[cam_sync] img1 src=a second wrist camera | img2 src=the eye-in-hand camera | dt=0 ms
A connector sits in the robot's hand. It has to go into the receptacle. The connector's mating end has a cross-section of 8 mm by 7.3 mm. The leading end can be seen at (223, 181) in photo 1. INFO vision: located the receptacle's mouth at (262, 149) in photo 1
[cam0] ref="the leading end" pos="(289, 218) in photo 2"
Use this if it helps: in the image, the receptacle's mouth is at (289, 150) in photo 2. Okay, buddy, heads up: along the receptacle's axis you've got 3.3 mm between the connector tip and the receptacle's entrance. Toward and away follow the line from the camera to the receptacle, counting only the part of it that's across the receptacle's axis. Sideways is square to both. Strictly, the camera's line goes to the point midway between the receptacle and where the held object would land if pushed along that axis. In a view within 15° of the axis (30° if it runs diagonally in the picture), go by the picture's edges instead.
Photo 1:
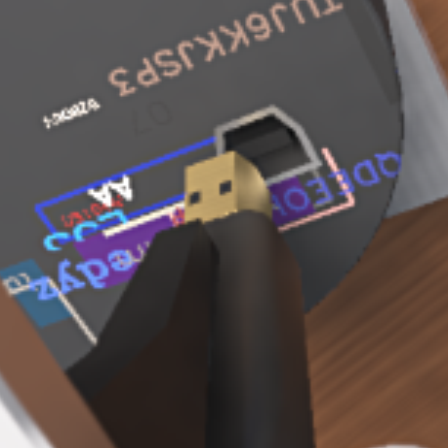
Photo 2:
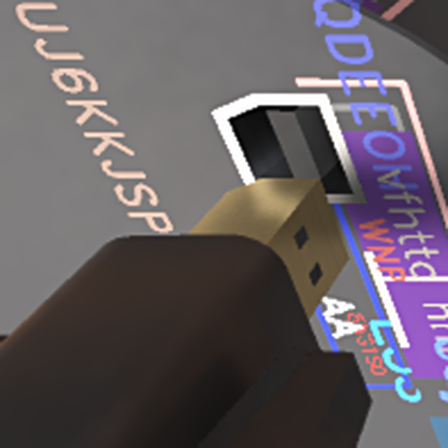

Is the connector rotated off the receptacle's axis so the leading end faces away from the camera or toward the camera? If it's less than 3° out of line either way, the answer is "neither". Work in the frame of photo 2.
Away
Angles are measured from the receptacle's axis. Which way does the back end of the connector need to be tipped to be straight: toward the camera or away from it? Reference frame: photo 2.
The back end needs to be tipped away from the camera.
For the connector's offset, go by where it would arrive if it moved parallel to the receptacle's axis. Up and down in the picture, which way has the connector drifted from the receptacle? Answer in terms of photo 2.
Down
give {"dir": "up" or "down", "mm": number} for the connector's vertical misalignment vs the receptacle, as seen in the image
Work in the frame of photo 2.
{"dir": "down", "mm": 3.5}
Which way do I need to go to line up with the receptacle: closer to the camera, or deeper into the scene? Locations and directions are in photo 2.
Closer to the camera.
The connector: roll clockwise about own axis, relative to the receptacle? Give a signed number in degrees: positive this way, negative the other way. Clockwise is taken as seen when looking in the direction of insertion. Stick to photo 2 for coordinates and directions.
2
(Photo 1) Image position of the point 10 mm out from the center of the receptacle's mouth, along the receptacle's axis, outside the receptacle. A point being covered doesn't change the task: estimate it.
(262, 204)
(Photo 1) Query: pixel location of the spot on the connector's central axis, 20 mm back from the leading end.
(226, 317)
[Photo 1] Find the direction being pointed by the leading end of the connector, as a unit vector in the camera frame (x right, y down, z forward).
[-0.06, -0.62, 0.79]
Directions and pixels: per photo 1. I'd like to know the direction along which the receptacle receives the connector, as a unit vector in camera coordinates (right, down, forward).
[-0.03, -0.55, 0.83]
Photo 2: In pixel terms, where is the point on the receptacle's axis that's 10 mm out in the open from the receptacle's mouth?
(220, 214)
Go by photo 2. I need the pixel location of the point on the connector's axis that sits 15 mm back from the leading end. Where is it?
(198, 331)
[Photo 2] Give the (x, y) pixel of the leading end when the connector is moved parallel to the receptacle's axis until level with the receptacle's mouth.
(308, 198)
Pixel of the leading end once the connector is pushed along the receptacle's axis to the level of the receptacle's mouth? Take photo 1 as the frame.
(224, 163)
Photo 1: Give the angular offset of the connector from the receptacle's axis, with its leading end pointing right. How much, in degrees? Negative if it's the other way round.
-2
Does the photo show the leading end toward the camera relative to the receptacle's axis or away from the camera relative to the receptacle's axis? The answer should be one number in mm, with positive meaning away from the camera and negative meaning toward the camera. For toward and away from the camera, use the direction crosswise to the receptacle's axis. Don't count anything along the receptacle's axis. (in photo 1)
2.0
